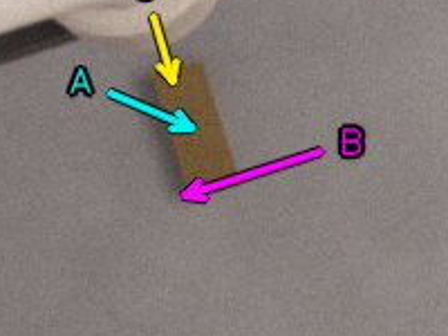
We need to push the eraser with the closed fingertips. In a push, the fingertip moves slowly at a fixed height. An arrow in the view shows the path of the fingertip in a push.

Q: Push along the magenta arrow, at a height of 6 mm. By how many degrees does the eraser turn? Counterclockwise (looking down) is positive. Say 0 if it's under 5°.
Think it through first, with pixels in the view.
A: The push goes from (320, 151) to (185, 195).
In the view, it goes mostly left.
The center of mass is at (196, 130).
The push's line passes below the center of mass.
Pushing left, below the center of mass, turns it clockwise.
Answer: -43
